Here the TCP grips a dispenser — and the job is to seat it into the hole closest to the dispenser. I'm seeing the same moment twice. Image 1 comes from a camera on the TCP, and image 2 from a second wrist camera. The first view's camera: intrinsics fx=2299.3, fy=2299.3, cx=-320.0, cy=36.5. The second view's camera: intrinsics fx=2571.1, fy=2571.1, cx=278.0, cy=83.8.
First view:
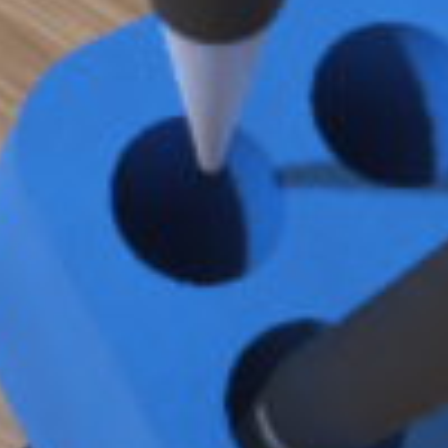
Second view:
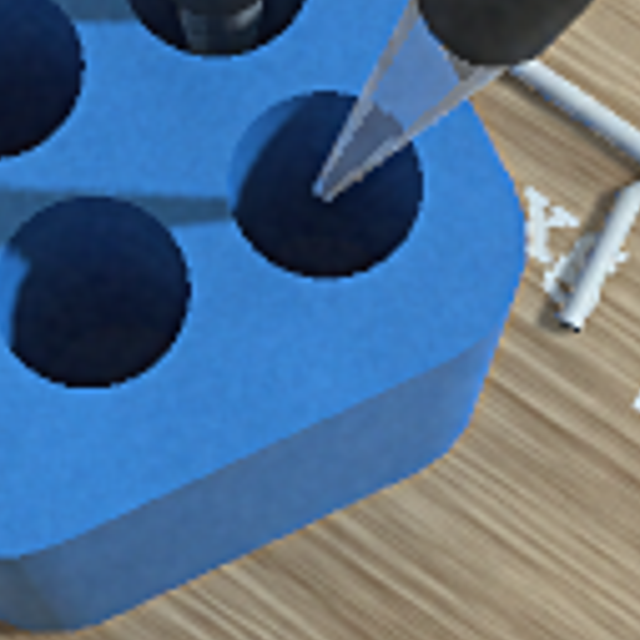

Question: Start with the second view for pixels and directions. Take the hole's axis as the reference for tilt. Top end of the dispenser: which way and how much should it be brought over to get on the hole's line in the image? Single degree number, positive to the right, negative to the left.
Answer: -12°

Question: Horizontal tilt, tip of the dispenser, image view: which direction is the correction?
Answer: Right

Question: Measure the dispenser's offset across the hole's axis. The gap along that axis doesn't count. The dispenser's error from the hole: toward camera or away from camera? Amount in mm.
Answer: Toward camera, 2.1 mm.

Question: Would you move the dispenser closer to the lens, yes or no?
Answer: No

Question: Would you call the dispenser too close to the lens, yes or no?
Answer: Yes
